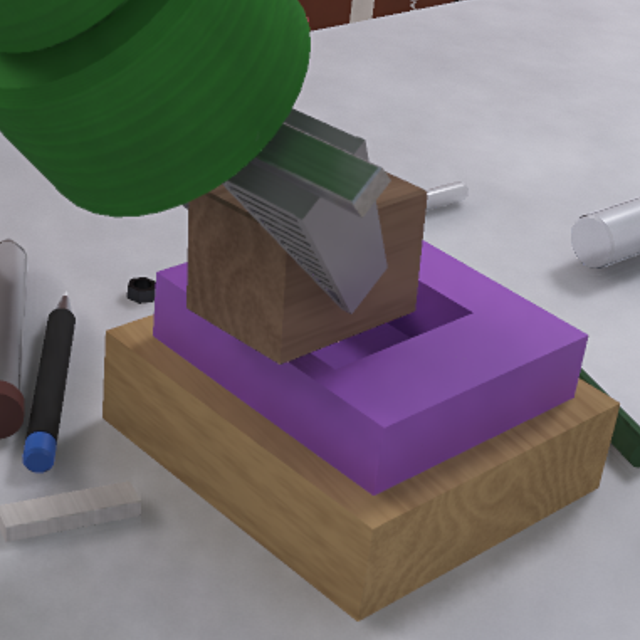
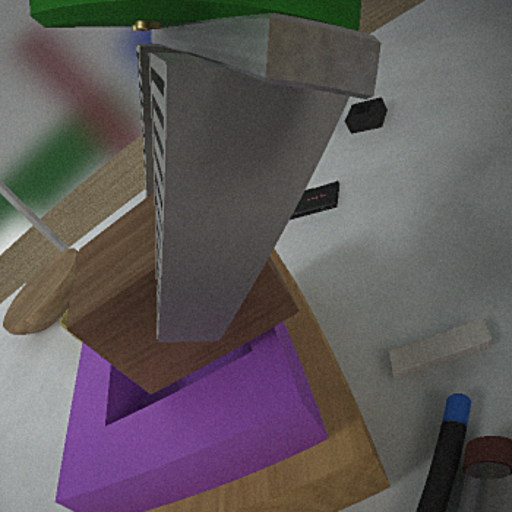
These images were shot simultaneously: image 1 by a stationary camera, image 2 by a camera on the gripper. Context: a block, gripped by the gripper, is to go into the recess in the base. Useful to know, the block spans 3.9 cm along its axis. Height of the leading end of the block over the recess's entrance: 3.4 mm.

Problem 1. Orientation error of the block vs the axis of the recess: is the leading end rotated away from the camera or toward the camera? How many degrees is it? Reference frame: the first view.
Toward, 2.5°
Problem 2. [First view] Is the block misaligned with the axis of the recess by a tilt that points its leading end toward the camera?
Yes
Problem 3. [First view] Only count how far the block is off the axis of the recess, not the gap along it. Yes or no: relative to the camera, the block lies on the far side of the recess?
No
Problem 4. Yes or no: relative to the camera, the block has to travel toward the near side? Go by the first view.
No
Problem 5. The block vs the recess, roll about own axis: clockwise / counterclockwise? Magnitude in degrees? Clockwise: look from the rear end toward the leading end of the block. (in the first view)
0.0°
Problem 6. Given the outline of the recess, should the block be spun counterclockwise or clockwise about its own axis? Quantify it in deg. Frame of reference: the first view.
0.0°
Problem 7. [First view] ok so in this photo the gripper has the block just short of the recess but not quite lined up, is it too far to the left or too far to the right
too far to the left
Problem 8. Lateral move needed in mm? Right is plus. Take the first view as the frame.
15 mm
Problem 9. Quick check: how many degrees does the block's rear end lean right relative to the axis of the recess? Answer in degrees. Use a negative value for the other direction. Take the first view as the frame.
-2.7
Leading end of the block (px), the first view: [301, 312]
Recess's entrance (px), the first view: [353, 306]
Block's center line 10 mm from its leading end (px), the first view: [303, 280]
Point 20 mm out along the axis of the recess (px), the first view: [362, 245]
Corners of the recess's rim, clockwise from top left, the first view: [230, 299], [369, 251], [473, 312], [335, 369]
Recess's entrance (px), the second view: [169, 345]
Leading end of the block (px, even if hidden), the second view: [211, 314]
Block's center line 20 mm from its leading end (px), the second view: [176, 275]
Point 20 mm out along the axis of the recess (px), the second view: [133, 310]
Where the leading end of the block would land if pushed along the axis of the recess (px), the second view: [217, 320]
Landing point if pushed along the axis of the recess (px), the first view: [300, 322]
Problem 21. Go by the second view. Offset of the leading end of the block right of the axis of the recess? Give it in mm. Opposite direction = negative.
18
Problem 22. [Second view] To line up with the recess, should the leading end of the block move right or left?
Left
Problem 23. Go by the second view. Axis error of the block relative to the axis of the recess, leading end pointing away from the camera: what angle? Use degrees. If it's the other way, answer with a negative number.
3.5
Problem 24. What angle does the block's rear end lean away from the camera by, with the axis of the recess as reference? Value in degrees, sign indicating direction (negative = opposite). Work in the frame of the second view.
-3.5
